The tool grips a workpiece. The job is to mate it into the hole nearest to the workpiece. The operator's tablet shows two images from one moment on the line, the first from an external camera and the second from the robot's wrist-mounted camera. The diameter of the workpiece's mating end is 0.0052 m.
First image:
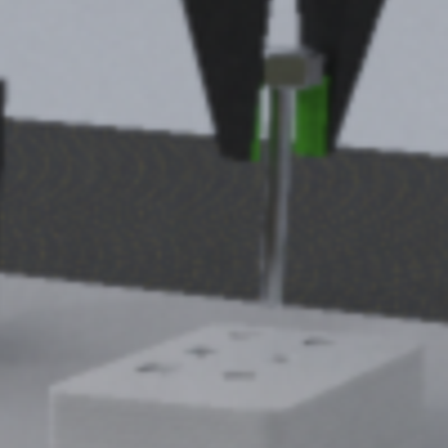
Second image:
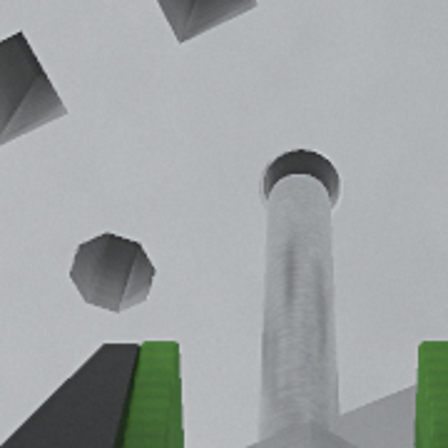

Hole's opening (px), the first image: (280, 358)
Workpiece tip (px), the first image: (270, 309)
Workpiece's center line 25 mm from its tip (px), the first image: (276, 196)
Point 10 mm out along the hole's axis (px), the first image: (280, 313)
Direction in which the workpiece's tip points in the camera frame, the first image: [-0.06, 0.97, 0.22]
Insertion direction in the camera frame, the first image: [-0.01, 0.98, 0.20]
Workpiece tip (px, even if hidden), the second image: (299, 193)
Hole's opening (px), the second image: (301, 188)
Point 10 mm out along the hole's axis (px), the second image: (298, 229)
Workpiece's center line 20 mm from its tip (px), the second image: (299, 304)
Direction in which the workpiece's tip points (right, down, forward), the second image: [0.00, -0.54, 0.84]
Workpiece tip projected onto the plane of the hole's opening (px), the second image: (302, 152)
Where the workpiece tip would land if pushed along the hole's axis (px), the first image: (271, 355)
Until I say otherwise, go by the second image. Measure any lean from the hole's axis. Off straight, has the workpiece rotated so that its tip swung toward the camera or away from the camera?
Toward the camera
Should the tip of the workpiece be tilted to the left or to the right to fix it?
The tip should be tilted to the right.
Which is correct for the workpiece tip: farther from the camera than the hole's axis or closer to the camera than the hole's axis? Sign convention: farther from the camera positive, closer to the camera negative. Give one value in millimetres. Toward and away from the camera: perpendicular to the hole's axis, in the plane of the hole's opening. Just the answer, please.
-3.4
